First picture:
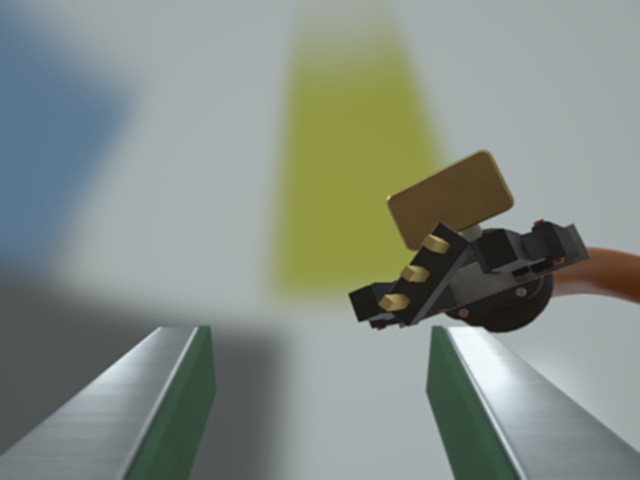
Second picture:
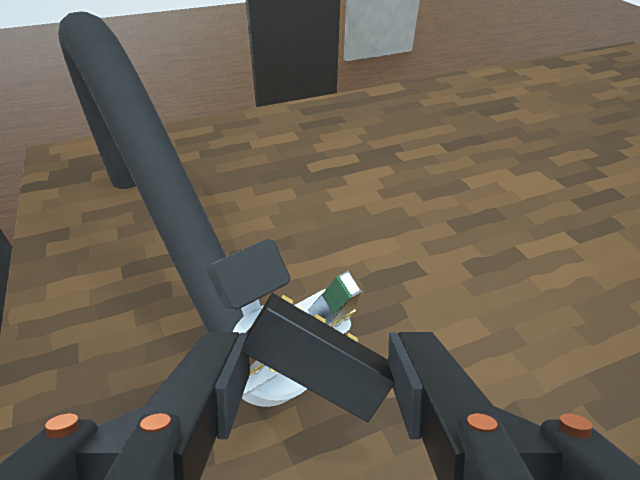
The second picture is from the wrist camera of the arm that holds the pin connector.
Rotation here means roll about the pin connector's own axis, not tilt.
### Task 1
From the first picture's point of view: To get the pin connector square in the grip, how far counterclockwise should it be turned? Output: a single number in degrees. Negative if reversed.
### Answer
-31

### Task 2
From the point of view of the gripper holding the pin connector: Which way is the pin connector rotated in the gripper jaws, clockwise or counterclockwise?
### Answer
Clockwise

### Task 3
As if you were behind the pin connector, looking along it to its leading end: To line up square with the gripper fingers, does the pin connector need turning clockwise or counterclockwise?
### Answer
Counterclockwise

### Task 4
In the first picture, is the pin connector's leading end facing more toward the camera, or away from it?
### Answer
Toward

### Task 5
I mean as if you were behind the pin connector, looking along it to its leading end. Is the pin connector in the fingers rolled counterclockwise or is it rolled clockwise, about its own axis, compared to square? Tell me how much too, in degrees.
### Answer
Clockwise, 31°
